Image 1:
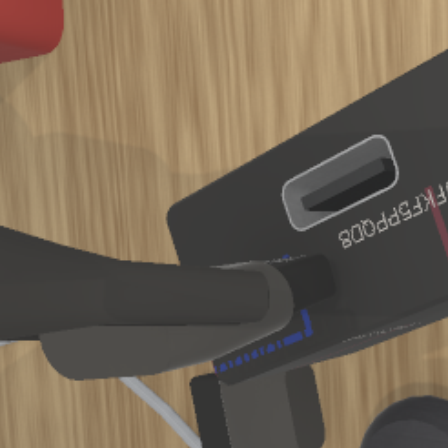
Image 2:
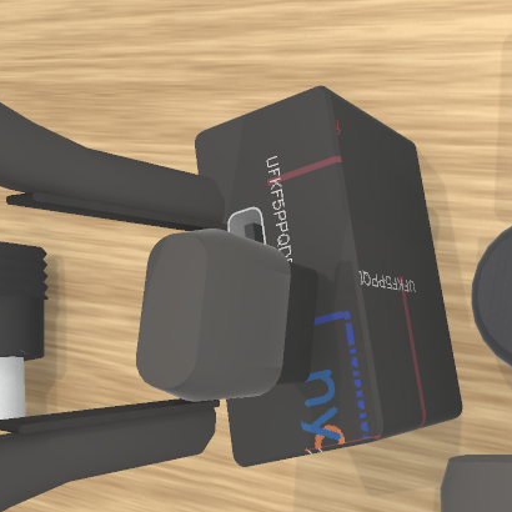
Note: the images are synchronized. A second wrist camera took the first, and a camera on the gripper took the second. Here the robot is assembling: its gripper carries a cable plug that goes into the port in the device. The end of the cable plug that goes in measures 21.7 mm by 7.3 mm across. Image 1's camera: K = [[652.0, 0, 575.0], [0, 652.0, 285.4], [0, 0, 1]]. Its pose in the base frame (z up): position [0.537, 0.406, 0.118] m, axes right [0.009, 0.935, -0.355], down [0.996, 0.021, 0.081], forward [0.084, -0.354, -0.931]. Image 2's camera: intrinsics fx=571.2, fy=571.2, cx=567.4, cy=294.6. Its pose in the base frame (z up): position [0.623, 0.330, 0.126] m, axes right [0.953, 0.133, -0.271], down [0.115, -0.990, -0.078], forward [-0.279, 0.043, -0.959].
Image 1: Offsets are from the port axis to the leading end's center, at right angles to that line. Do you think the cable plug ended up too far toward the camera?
No
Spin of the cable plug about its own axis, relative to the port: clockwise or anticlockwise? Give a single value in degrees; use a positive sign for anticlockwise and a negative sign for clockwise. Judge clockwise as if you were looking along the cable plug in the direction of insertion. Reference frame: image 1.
-13.8
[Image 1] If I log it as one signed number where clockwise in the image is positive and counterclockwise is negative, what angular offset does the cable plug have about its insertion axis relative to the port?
13.8°
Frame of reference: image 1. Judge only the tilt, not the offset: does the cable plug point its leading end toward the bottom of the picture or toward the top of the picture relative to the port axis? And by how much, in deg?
Up, 10.2 deg
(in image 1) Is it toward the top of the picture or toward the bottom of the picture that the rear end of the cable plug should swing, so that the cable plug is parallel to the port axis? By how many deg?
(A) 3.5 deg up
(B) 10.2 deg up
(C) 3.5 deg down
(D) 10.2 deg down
B
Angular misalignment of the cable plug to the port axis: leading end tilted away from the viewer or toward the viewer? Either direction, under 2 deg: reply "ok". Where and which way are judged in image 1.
Away
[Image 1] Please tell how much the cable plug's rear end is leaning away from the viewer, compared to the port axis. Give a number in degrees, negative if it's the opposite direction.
-3.7
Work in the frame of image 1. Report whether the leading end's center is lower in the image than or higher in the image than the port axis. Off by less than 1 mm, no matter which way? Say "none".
Lower
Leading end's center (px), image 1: [279, 281]
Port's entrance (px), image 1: [337, 184]
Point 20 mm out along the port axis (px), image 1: [232, 174]
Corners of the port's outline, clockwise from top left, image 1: [280, 187], [383, 132], [400, 181], [295, 232]
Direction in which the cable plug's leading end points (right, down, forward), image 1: [0.29, -0.26, 0.92]
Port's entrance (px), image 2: [250, 264]
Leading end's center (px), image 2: [296, 324]
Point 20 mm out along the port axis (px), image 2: [154, 248]
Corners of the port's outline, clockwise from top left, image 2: [228, 216], [259, 206], [274, 313], [241, 322]
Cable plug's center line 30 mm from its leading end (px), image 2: [173, 309]
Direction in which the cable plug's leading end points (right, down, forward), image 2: [0.09, 0.12, 0.99]
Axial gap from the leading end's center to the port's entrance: 3 mm
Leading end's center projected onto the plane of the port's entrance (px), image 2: [306, 325]
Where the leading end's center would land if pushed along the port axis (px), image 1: [292, 280]
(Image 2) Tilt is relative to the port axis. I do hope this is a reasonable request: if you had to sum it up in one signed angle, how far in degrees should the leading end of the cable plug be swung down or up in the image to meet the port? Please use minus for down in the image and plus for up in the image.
+3.4°
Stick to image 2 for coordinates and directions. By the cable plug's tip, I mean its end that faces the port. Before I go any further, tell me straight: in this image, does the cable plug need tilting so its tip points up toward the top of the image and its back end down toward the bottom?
Yes
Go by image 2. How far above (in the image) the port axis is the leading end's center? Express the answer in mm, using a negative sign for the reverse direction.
-11
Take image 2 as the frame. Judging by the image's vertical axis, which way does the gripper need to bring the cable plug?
Up
